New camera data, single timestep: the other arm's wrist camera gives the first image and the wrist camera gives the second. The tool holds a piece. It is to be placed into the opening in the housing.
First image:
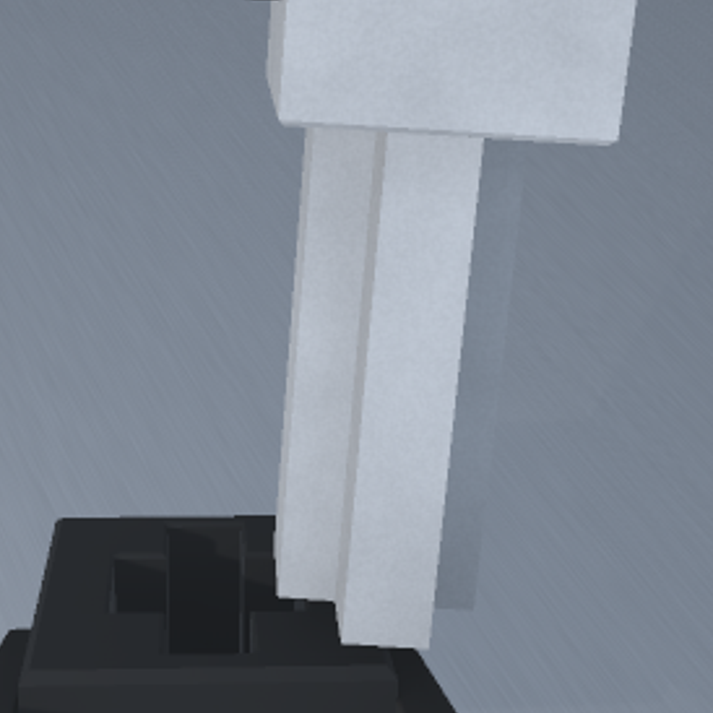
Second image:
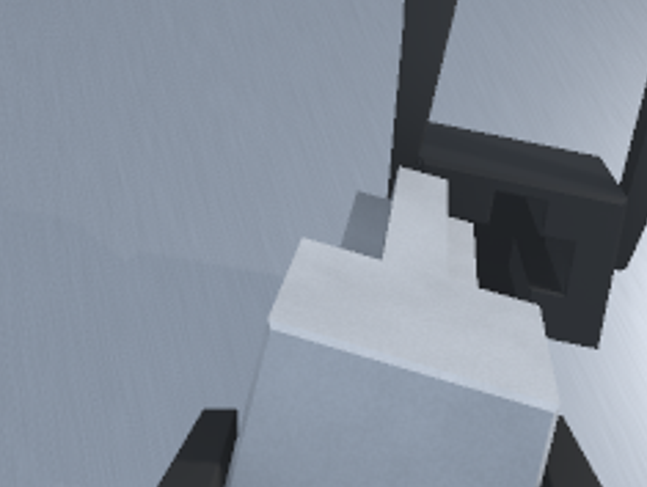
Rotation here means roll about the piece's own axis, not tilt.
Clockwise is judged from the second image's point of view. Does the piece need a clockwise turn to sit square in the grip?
No
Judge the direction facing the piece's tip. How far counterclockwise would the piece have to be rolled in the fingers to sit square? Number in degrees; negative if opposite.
-13
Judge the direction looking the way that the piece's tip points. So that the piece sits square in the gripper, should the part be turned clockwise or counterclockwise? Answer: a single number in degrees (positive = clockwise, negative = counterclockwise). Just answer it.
-13
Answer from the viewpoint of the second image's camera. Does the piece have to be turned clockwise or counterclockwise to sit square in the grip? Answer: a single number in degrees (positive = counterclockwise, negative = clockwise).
13
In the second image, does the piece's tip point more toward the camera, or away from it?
Away
